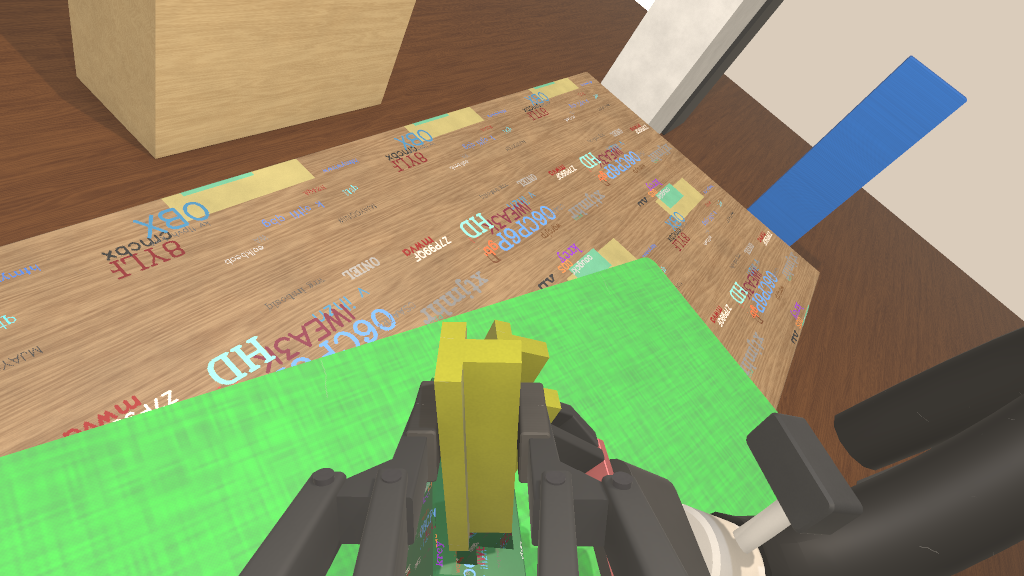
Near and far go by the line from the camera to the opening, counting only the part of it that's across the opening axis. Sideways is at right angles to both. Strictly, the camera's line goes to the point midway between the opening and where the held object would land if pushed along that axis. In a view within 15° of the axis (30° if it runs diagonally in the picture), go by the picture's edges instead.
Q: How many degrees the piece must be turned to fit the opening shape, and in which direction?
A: 7° counterclockwise
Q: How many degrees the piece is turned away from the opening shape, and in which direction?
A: 7° clockwise
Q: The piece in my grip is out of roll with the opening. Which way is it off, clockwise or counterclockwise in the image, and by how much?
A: Clockwise, by 7°.
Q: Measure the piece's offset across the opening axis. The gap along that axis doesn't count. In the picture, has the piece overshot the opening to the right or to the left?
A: It has overshot to the left.
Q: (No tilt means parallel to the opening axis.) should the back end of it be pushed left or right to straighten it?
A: right
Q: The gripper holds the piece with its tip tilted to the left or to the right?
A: The tip is tilted to the right.
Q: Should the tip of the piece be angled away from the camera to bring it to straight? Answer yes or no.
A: no
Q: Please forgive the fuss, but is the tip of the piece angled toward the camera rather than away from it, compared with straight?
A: No
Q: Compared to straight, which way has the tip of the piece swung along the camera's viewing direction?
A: Away from the camera
